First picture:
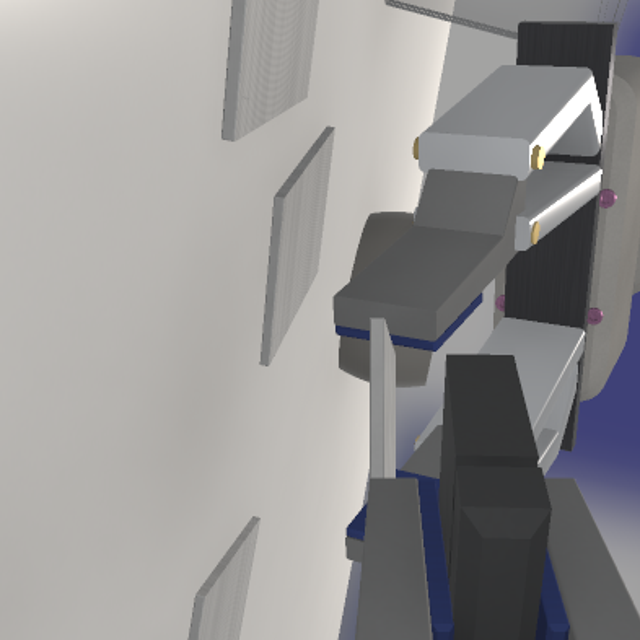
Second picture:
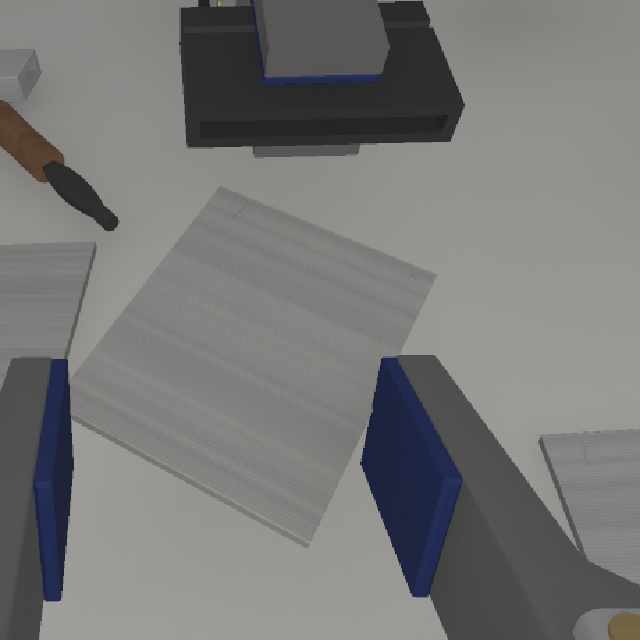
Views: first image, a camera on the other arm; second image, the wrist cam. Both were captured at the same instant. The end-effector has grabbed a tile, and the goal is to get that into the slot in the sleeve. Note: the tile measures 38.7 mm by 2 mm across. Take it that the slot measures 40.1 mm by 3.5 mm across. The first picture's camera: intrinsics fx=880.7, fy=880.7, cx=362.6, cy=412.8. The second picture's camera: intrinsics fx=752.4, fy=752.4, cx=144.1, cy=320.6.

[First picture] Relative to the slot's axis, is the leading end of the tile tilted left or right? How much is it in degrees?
0 degrees

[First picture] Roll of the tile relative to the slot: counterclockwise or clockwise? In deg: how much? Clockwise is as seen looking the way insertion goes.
clockwise, 2 degrees

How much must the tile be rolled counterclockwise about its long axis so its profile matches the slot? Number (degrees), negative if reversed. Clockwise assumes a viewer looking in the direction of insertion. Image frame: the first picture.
2

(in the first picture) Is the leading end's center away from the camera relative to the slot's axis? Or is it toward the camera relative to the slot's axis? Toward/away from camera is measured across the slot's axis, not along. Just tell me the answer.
toward

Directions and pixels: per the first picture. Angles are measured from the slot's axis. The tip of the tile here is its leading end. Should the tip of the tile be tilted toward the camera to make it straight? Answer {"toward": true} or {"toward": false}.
{"toward": false}

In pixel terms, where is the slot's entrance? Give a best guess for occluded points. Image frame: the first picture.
(468, 514)

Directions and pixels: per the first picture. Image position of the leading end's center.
(377, 457)

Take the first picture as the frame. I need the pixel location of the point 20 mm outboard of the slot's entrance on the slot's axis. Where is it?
(459, 432)

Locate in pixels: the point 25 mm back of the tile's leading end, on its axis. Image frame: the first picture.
(384, 455)

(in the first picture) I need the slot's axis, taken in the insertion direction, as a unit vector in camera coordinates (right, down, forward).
[-0.04, 0.49, -0.87]

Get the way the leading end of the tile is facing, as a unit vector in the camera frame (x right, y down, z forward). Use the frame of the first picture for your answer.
[-0.07, -0.04, -1.00]

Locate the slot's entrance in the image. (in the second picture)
(322, 127)

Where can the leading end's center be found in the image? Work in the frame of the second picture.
(323, 231)

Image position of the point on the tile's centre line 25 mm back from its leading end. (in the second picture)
(258, 335)

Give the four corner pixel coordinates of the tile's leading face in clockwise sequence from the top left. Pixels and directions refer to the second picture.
(220, 184), (437, 273), (433, 282), (219, 193)

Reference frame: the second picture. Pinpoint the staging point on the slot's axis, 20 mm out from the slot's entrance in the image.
(342, 216)

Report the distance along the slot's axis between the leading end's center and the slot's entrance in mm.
12.3 mm

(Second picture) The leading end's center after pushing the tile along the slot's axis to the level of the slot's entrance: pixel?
(312, 179)

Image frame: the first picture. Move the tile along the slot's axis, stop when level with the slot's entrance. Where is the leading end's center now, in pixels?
(374, 510)
